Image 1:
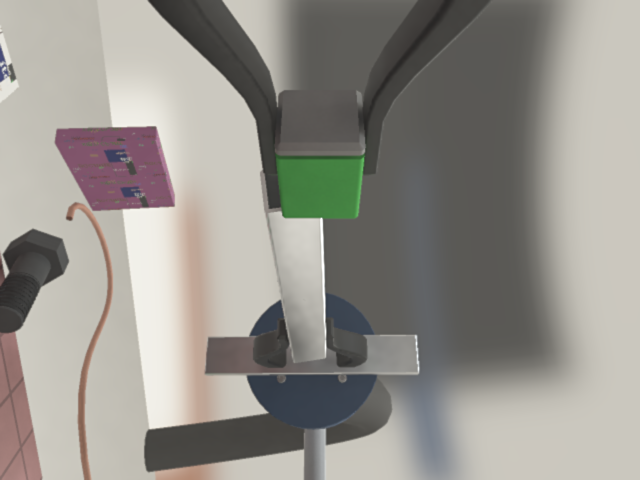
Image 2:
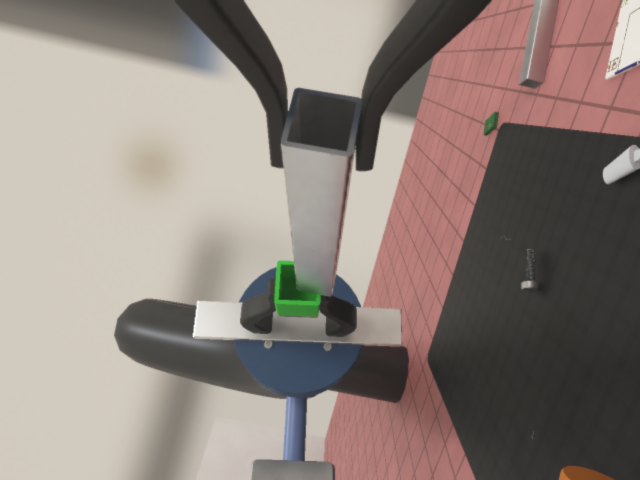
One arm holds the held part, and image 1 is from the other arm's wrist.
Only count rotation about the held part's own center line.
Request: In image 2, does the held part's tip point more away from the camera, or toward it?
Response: Away

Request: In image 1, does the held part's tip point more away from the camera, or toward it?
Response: Toward

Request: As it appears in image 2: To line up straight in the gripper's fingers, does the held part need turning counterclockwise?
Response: Yes
